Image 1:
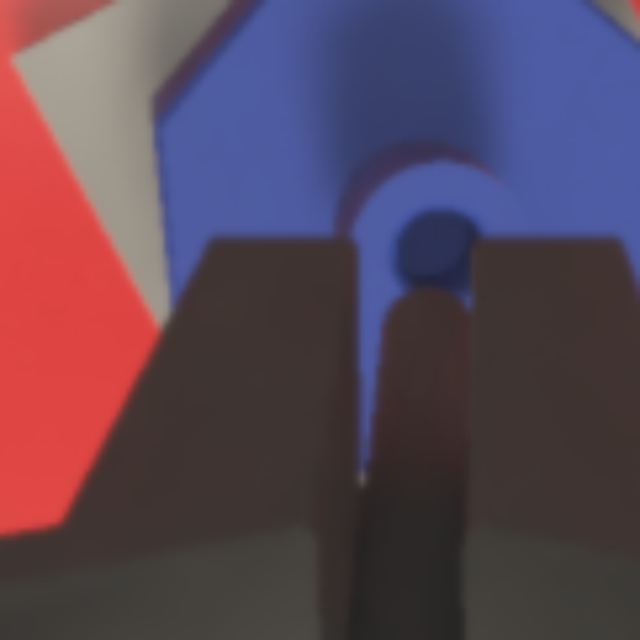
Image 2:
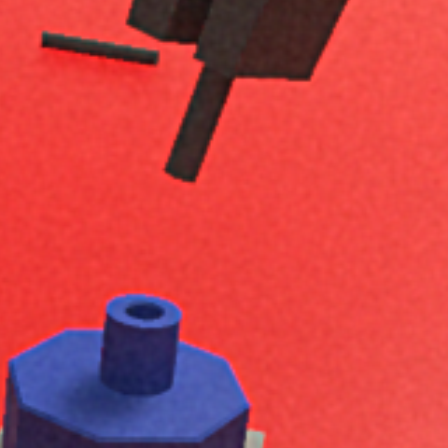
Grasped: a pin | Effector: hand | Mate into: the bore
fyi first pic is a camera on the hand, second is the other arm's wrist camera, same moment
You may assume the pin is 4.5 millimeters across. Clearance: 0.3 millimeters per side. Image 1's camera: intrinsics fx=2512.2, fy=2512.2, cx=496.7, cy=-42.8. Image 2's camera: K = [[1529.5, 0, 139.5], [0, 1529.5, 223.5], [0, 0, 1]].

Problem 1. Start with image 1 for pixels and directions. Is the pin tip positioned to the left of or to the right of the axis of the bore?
Left

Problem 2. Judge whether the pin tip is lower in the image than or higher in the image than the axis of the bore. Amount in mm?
0.1 mm lower

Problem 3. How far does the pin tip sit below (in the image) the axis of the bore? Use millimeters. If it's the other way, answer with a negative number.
0.1

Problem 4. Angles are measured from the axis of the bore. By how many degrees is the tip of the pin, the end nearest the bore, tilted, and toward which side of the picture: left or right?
8° to the right

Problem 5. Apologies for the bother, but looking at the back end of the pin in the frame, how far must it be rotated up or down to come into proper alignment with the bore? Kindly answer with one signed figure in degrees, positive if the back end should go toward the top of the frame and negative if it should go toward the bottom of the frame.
+12°

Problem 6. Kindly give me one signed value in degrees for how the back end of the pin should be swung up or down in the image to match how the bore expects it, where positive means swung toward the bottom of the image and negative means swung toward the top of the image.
-12°
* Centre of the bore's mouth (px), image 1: (441, 253)
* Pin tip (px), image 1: (428, 331)
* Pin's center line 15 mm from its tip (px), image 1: (418, 475)
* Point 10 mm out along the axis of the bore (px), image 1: (465, 287)
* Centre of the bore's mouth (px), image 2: (143, 310)
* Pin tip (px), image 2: (179, 175)
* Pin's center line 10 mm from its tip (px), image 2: (207, 103)
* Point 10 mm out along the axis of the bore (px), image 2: (151, 241)
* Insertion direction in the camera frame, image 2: [-0.10, 0.92, 0.37]
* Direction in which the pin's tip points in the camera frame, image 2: [-0.33, 0.90, 0.29]
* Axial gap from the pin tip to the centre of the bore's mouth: 20.1 mm
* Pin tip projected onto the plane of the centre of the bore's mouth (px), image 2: (162, 318)
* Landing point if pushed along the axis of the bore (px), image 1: (384, 257)
